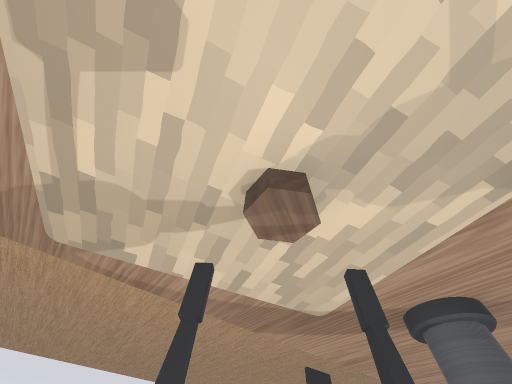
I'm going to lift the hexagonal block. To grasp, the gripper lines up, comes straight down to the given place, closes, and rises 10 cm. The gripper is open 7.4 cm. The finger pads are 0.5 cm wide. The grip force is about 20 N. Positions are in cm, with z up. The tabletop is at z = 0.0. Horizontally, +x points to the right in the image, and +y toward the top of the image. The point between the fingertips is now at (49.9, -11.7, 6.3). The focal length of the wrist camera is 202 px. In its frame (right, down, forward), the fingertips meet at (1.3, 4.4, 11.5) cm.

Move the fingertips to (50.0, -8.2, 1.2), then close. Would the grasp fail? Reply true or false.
true
